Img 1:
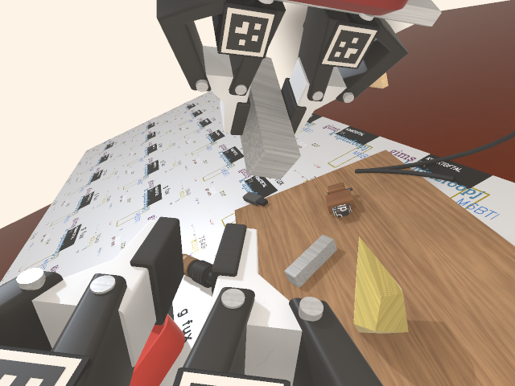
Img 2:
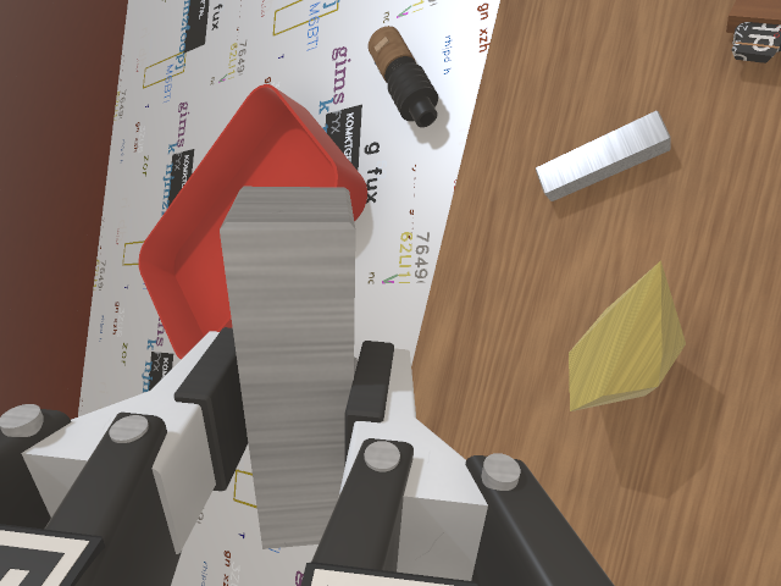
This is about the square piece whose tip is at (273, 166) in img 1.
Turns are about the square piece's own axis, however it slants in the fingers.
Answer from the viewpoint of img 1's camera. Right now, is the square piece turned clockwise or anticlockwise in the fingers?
Clockwise
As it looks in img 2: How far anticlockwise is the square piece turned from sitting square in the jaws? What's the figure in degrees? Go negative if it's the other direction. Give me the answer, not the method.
13
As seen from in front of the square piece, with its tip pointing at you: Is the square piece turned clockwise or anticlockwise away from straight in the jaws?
Clockwise
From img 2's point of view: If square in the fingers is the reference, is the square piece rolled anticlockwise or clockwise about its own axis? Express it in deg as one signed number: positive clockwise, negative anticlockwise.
-13
